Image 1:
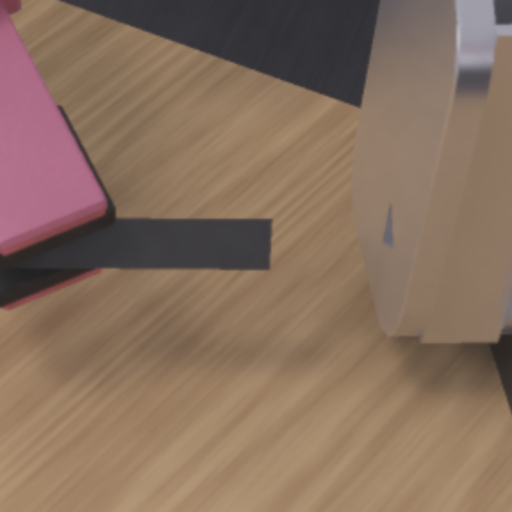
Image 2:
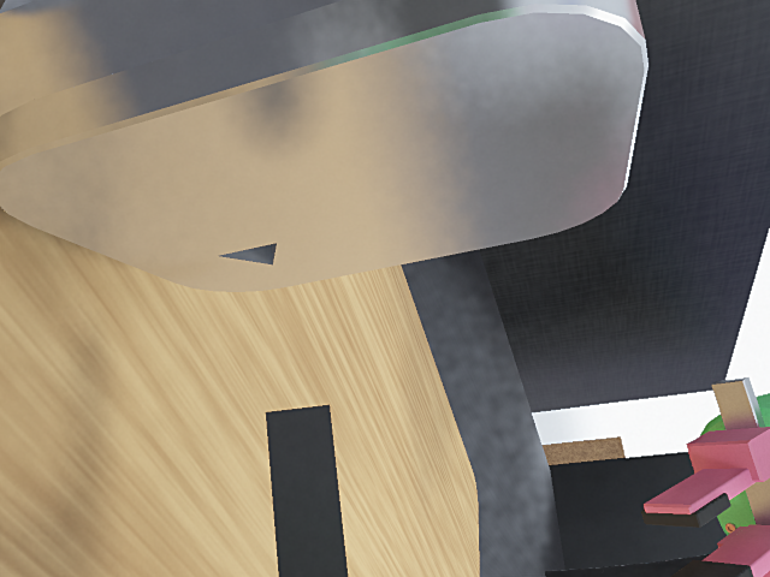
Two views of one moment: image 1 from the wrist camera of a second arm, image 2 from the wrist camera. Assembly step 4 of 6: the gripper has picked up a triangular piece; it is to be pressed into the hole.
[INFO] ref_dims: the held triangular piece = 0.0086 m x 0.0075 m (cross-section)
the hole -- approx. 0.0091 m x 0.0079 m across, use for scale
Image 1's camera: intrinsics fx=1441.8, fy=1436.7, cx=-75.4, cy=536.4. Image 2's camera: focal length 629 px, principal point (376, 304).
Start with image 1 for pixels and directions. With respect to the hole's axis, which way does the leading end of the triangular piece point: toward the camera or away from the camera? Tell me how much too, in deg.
away, 0.3°

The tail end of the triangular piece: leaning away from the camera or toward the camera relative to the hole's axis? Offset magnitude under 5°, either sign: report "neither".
neither

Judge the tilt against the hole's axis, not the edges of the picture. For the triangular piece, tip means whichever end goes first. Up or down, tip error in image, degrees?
Down 2.0°

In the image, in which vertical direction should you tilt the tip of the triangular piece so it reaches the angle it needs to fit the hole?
Up

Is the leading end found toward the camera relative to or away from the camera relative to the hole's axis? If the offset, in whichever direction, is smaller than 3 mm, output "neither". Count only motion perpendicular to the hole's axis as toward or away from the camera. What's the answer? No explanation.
toward

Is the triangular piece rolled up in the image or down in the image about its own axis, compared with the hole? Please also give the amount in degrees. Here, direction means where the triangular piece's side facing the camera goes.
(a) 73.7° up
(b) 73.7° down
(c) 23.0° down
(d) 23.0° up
c

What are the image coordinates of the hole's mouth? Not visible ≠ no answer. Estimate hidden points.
(388, 230)

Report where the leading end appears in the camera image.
(268, 244)

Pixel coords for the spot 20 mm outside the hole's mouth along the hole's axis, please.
(273, 234)

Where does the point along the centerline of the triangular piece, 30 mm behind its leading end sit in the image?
(94, 243)

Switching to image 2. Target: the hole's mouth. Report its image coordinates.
(255, 254)

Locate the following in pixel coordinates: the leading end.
(298, 410)

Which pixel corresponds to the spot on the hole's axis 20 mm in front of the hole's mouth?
(264, 398)

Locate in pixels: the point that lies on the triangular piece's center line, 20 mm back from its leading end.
(312, 564)

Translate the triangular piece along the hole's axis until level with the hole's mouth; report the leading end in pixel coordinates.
(287, 263)

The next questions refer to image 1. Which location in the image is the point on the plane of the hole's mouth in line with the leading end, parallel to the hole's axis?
(396, 241)

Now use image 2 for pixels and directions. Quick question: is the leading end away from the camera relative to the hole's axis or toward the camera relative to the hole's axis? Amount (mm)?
away, 4 mm

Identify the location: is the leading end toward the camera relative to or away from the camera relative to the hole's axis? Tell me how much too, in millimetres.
away, 4 mm
